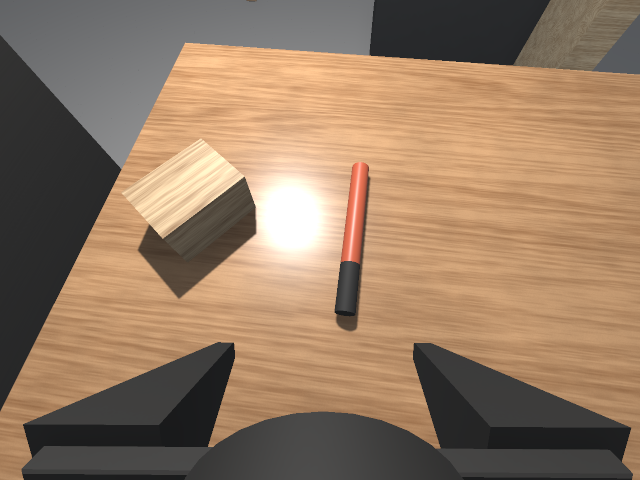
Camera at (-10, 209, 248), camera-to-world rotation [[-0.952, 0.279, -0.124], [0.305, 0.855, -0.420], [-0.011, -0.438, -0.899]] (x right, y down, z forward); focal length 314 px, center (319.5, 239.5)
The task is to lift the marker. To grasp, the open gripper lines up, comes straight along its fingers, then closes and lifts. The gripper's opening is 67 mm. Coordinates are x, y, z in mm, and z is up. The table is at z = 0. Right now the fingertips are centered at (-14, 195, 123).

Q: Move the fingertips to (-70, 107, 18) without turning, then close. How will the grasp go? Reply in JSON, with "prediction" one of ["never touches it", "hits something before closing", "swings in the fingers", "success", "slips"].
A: {"prediction": "slips"}

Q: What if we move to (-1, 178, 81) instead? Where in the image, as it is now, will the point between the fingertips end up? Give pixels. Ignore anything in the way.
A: (288, 336)

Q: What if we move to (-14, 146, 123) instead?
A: (289, 237)
